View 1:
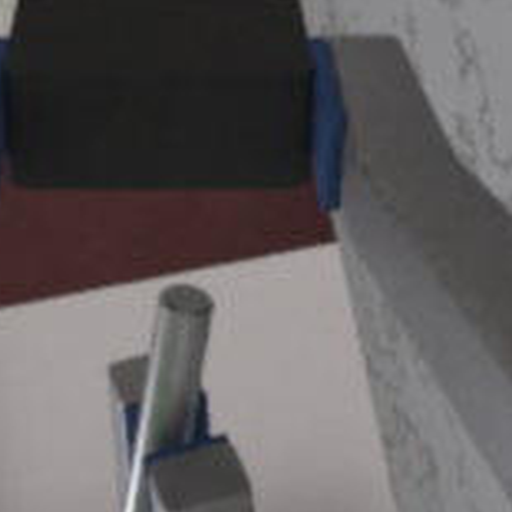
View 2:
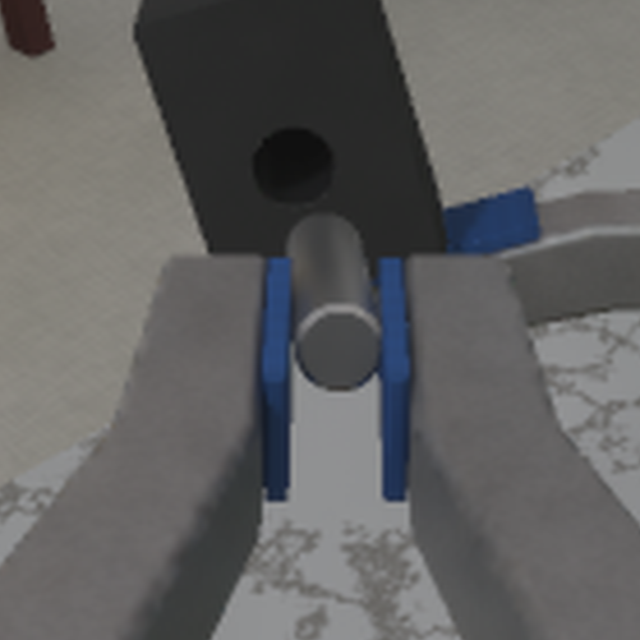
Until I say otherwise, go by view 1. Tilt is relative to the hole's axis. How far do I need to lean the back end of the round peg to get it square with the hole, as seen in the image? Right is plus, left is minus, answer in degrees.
8°
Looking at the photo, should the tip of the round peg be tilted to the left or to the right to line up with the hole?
To the left.
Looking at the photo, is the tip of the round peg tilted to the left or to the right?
To the right.
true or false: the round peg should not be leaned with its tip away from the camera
true
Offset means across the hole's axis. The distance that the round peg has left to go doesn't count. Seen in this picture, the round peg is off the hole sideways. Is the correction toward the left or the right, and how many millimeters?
Toward the left, 1.1 mm
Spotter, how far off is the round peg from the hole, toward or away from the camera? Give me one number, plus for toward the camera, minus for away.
+2.8 mm
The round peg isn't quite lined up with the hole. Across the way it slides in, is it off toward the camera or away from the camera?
toward
